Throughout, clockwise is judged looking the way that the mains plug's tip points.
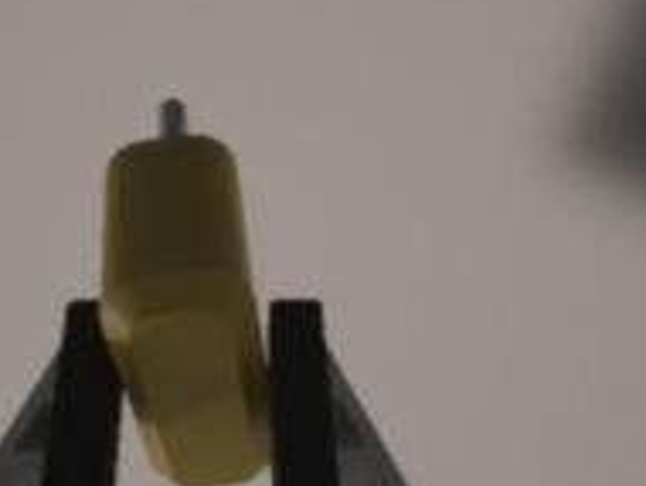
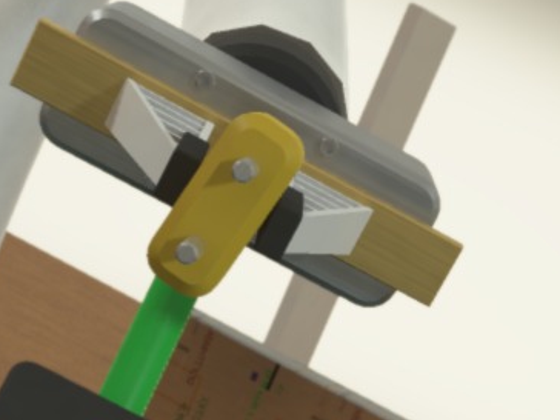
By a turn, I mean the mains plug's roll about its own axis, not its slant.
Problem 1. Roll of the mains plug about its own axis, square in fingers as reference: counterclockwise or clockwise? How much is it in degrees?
7° counterclockwise
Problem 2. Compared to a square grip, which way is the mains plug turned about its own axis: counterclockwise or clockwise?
counterclockwise
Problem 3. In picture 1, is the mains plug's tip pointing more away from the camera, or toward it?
away
